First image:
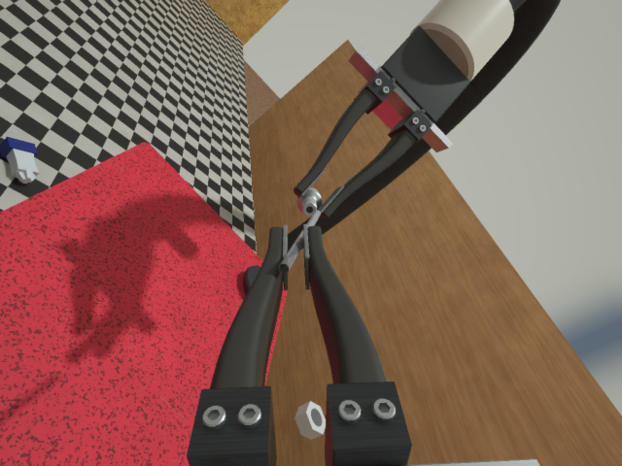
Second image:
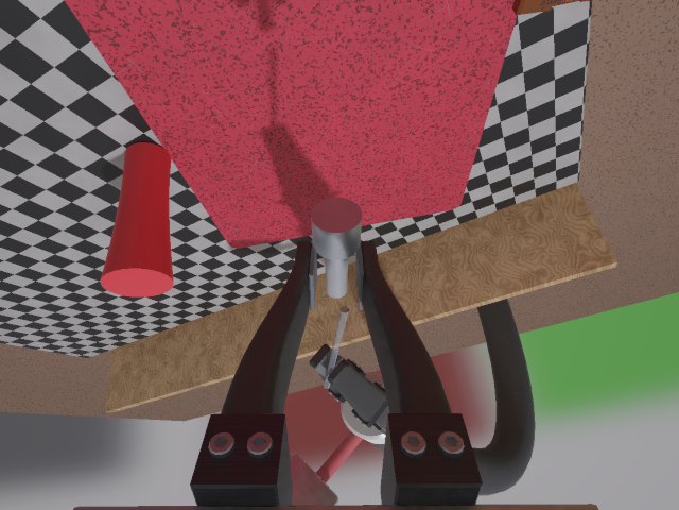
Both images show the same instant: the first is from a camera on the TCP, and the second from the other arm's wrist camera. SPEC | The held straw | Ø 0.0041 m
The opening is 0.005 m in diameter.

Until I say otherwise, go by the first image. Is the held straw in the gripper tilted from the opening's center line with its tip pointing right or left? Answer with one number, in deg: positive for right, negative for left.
8
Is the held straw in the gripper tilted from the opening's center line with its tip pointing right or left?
right
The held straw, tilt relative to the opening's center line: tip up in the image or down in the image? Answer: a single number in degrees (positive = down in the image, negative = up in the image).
0
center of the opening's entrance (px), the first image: [309, 209]
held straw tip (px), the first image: [317, 213]
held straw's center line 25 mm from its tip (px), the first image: [313, 220]
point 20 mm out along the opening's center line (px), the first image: [309, 214]
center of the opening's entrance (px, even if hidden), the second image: [336, 289]
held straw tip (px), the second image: [344, 309]
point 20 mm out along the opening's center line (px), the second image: [336, 312]
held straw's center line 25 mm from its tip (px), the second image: [339, 331]
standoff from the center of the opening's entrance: 12 mm
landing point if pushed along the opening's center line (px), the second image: [345, 295]
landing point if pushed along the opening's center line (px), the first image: [317, 210]
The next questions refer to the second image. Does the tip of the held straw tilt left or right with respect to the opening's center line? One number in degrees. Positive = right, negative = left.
6
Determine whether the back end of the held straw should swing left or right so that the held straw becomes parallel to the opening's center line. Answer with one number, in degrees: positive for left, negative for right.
-6
